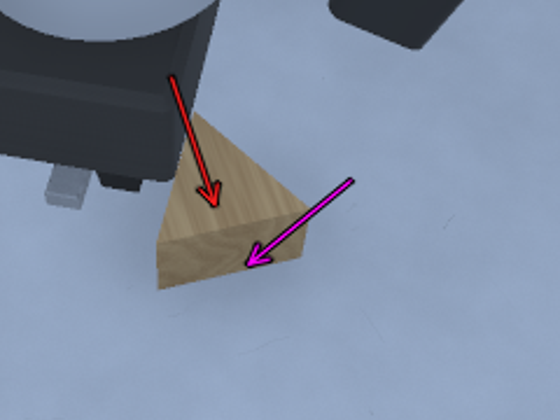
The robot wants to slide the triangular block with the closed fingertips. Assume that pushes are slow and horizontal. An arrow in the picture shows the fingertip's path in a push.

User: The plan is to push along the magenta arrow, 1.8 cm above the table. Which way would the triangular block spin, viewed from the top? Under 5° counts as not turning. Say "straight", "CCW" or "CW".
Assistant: CW
